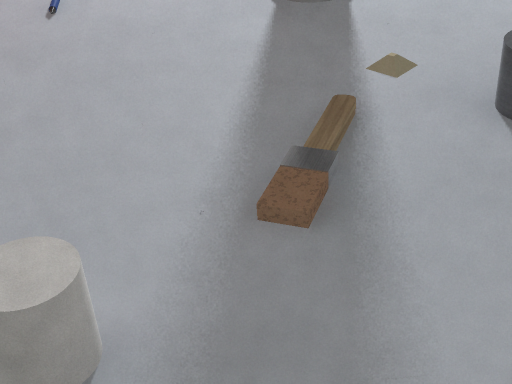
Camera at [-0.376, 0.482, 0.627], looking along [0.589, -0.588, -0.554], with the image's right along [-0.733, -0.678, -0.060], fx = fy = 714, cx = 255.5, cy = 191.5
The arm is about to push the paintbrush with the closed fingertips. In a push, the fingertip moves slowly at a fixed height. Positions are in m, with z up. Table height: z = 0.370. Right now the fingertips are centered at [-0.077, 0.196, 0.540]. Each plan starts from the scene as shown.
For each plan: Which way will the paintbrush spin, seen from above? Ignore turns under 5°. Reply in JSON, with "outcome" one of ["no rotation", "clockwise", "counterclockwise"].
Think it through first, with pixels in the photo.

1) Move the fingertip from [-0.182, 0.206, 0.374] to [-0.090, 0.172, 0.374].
Center of mass: [314, 158]
Path: [358, 229] to [278, 156]
Looking along the push, its line passes 0.018 m left of the center of mass.
Pushing on the left turns it clockwise.
Answer: {"outcome": "clockwise"}

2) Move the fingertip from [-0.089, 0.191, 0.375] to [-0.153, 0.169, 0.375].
Center of mass: [314, 158]
Path: [259, 166] to [356, 184]
Looking along the push, its line passes 0.021 m right of the center of mass.
Pushing on the right turns it counterclockwise.
Answer: {"outcome": "counterclockwise"}

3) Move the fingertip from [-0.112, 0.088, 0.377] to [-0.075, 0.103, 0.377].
Center of mass: [314, 158]
Path: [375, 115] to [323, 109]
Looking along the push, its line passes 0.068 m right of the center of mass.
Pushing on the right turns it counterclockwise.
Answer: {"outcome": "counterclockwise"}

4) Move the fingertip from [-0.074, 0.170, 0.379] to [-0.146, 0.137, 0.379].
Center of mass: [314, 158]
Path: [263, 142] to [376, 155]
Looking along the push, its line passes 0.009 m left of the center of mass.
Pushing on the left turns it clockwise.
Answer: {"outcome": "clockwise"}

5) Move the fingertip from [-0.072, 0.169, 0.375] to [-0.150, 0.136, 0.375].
Center of mass: [314, 158]
Path: [263, 146] to [380, 161]
Looking along the push, its line passes 0.009 m left of the center of mass.
Pushing on the left turns it clockwise.
Answer: {"outcome": "clockwise"}

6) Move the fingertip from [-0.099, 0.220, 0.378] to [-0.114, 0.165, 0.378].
Center of mass: [314, 158]
Path: [239, 186] to [312, 158]
Looking along the push, its line passes 0.002 m right of the center of mass.
The fingertip meets that side 52° from head-on, so it slides along it, and the force ends up right of the center of mass.
That turns it counterclockwise.
Answer: {"outcome": "counterclockwise"}
